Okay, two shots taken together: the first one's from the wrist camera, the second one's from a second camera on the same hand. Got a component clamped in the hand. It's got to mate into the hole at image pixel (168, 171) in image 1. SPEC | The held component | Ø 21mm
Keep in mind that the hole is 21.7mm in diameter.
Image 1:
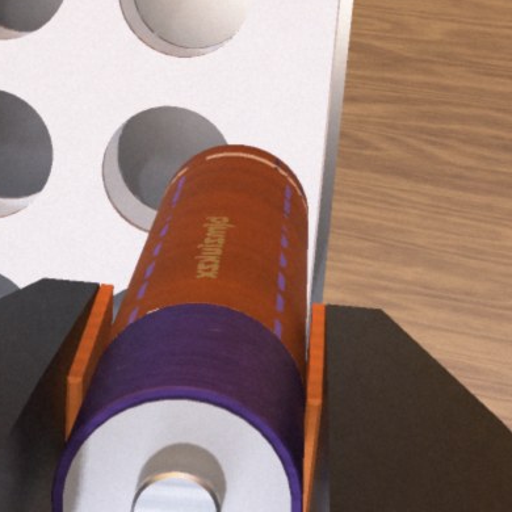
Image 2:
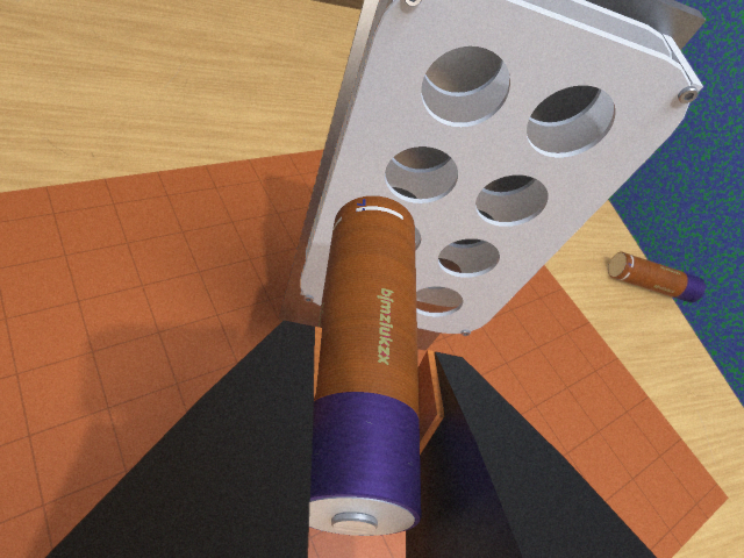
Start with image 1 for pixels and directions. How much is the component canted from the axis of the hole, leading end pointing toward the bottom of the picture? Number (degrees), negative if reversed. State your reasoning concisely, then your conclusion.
Leading end at (235, 214)
50 mm back along its center line: (200, 387)
If it were straight, that would be at (199, 336)
The difference has a component of 51.5 px toward the bottom of the picture
At about 9.82 px/mm, that's 51.5 / 9.82 = 5.2 mm
Its rear end leans asin(5.2 / 50) = 6° that way, so its leading end points toward the top of the picture
Answer: -6
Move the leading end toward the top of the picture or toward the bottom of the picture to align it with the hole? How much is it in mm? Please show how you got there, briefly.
Leading end at (235, 214), hole at (168, 171)
Gap along the axis ≈ 24.6 mm
Pushed straight in, it lands at (246, 177)
Its miss has a component of 6.7 px toward the bottom of the picture
Scale that way ≈ 6.04 px/mm
Offset = 6.7 / 6.04 = 1.1 mm
Answer: Up, 1.1 mm
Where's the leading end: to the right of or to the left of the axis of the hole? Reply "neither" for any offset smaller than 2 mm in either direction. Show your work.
Leading end at (235, 214), hole at (168, 171)
Gap along the axis ≈ 24.6 mm
Pushed straight in, it lands at (246, 177)
Its miss has a component of 78.1 px right
Scale that way ≈ 6.11 px/mm
Offset = 78.1 / 6.11 = 12.8 mm
Answer: Right
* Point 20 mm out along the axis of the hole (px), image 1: (150, 199)
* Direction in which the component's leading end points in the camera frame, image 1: [-0.02, -0.16, 0.99]
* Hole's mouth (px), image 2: (421, 176)
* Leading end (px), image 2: (374, 227)
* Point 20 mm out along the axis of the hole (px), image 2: (420, 226)
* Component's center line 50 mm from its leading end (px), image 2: (362, 403)
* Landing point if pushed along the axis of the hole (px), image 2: (379, 165)
